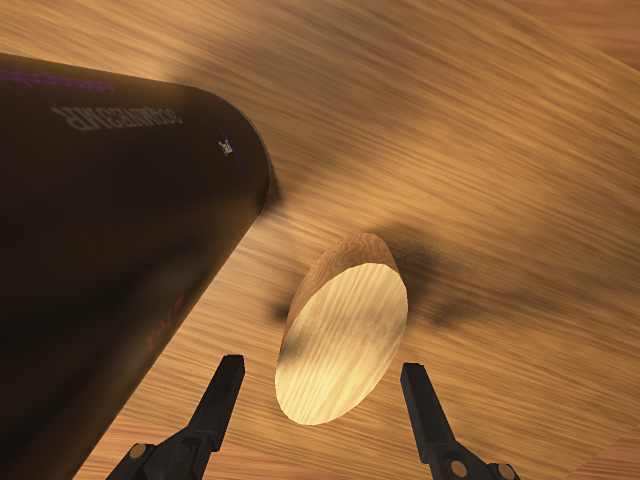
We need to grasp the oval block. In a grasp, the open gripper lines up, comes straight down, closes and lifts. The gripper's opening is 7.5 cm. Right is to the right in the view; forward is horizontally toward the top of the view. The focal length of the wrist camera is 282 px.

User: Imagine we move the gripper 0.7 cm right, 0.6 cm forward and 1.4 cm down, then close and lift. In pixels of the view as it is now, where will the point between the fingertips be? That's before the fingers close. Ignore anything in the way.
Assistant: (337, 337)

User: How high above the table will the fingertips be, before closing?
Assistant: 1.5 cm

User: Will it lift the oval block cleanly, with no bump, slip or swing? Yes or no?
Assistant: Yes
